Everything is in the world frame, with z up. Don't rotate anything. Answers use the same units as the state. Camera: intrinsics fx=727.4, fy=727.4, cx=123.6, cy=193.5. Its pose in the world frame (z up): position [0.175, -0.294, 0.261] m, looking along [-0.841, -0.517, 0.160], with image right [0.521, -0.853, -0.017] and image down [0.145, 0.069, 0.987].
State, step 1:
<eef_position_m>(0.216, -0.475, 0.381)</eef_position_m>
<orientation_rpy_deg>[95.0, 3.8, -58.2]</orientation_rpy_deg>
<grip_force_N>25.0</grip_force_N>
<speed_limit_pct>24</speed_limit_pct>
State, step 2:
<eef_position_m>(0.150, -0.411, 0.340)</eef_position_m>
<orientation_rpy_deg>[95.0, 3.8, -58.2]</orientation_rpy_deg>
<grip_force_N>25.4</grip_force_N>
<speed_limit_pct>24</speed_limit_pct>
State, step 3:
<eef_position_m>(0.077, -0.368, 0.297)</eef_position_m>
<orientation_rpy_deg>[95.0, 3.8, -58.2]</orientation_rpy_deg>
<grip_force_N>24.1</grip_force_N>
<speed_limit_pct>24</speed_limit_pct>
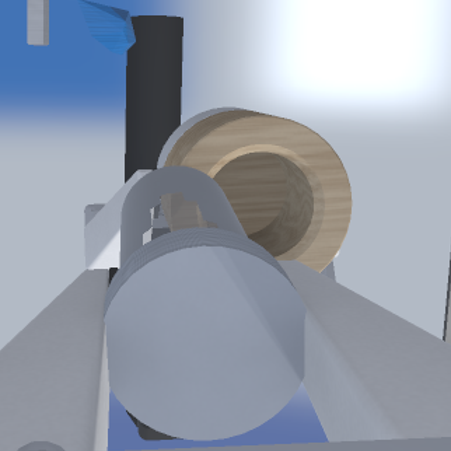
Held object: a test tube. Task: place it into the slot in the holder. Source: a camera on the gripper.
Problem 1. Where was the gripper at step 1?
(0.216, -0.475, 0.381)
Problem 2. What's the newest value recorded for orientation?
[95.0, 3.8, -58.2]
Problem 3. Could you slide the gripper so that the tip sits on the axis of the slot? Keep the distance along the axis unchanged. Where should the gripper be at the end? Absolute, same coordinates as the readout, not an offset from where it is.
(0.087, -0.386, 0.295)
